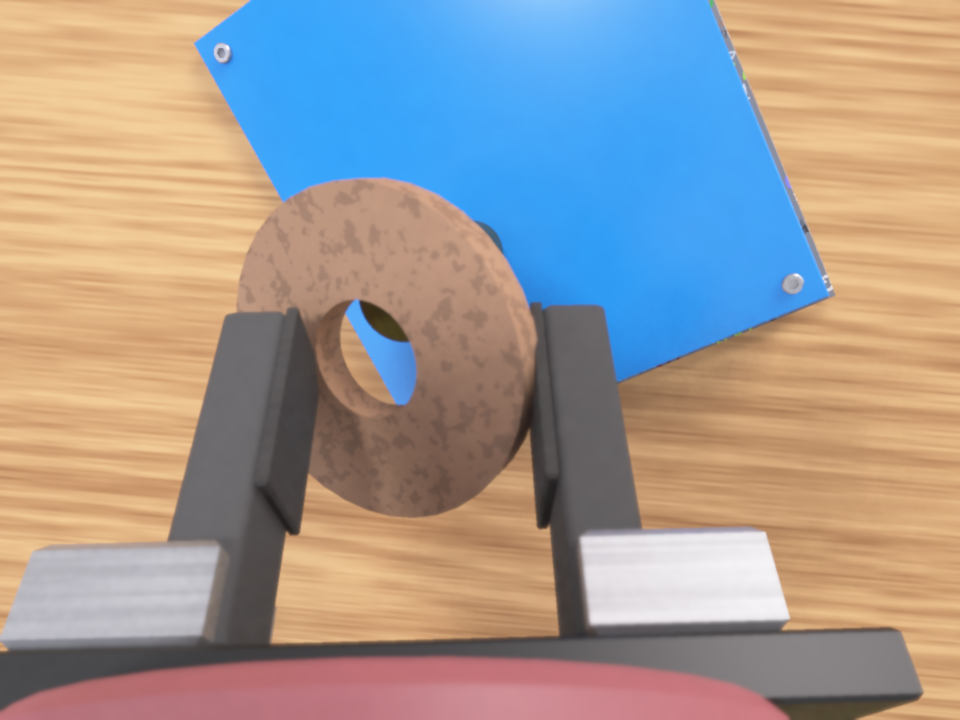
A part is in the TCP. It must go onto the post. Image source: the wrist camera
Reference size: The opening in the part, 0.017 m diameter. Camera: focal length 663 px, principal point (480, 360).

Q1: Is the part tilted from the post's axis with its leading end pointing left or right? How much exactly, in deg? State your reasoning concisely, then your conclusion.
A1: Leading end at (387, 349)
10 mm back along its center line: (343, 370)
If it were straight, that would be at (360, 371)
The difference has a component of 18.8 px left
At about 7.17 px/mm, that's 18.8 / 7.17 = 2.6 mm
Its back end leans asin(2.6 / 10) = 15° that way, so its leading end points right
So: right, 15 degrees

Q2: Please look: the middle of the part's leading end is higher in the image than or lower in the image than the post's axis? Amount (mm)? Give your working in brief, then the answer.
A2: Leading end at (387, 349), post at (400, 299)
Gap along the axis ≈ 7.4 mm
Pushed straight on, it lands at (403, 335)
Its miss has a component of 36.0 px down in the image
Scale that way ≈ 6.33 px/mm
Offset = 36.0 / 6.33 = 5.7 mm
So: lower, 5.7 mm
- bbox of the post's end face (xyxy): [358, 254, 443, 342]
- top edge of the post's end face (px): (398, 254)
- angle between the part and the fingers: 45 degrees
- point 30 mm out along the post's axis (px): (310, 358)
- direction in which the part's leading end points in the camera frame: [0.46, -0.29, 0.84]
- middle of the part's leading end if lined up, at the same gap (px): (383, 310)
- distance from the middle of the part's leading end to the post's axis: 5.7 mm
